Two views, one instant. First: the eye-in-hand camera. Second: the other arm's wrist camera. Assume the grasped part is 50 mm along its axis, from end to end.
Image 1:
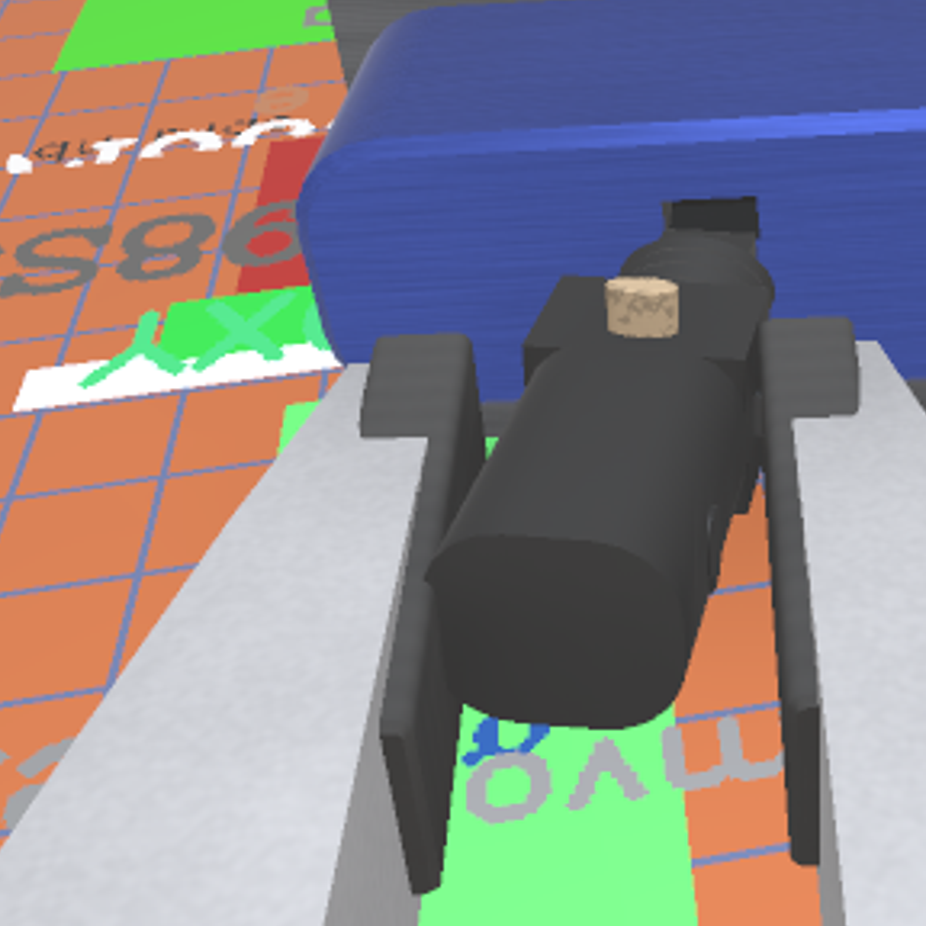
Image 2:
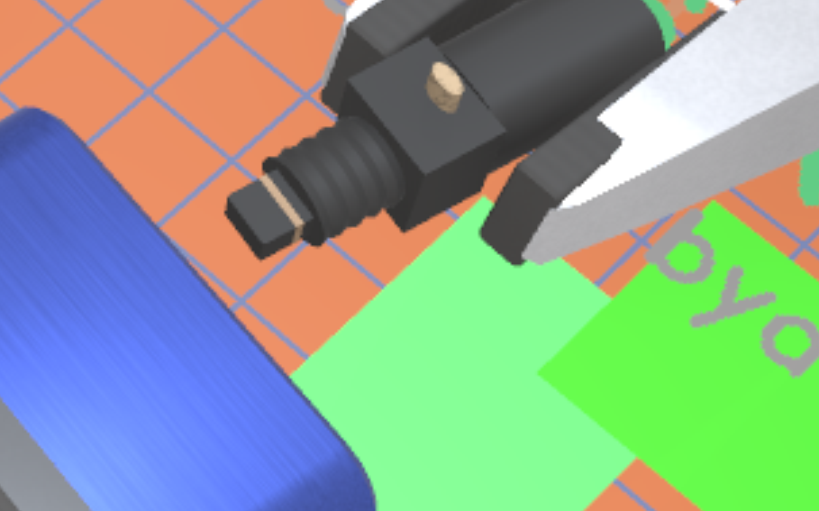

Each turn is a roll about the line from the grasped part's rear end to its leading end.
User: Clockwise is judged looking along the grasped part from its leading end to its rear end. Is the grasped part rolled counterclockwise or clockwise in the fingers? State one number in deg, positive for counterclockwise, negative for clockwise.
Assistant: 1
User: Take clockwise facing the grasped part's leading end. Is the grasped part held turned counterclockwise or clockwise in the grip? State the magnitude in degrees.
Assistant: Counterclockwise, 1°
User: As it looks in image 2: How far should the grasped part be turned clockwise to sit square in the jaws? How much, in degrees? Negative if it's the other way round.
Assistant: 1
